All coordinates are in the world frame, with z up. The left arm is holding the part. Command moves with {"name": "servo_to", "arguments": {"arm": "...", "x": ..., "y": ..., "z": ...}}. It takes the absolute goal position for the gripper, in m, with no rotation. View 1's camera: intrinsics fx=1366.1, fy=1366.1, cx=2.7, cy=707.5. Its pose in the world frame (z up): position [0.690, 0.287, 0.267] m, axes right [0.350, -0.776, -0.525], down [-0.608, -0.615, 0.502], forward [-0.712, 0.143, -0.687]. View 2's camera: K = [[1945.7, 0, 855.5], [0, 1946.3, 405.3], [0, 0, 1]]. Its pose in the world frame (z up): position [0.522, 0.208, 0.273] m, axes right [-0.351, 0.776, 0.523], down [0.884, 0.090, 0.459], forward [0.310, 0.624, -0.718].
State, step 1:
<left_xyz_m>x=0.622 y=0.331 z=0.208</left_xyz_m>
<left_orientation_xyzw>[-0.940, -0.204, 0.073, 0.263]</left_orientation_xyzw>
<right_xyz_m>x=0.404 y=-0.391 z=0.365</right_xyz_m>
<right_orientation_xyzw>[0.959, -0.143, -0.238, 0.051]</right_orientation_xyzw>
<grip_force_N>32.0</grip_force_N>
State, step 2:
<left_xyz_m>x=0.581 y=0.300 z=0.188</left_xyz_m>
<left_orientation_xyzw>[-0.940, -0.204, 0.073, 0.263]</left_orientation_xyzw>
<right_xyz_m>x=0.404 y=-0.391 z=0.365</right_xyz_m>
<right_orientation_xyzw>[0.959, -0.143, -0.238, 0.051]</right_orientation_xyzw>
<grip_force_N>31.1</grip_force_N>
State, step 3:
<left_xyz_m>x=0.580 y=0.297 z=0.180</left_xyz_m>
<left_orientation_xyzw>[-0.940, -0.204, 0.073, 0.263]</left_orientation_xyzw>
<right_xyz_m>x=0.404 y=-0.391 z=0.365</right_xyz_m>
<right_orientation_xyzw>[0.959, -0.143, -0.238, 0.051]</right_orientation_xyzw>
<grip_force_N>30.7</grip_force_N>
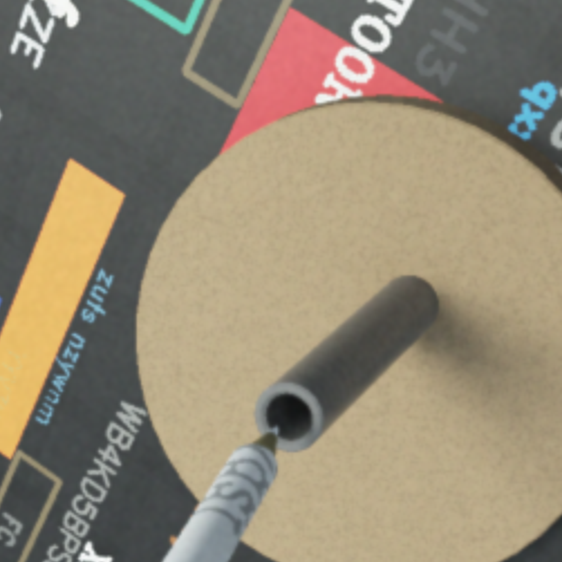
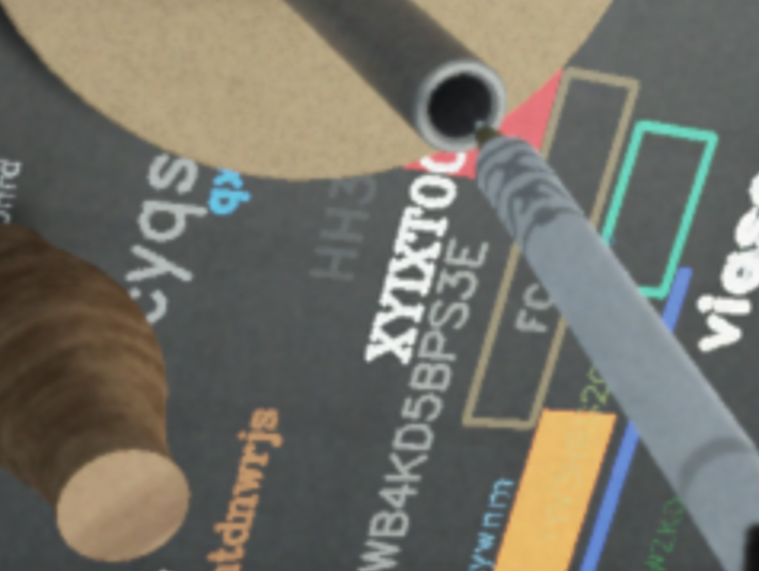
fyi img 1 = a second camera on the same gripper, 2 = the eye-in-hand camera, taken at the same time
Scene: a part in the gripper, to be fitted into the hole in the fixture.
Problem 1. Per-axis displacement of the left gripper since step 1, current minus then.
x=-0.042 y=-0.034 z=-0.028

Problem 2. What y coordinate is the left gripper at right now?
0.297 m

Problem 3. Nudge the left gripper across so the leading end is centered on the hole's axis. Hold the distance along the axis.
{"name": "servo_to", "arguments": {"arm": "left", "x": 0.580, "y": 0.297, "z": 0.180}}
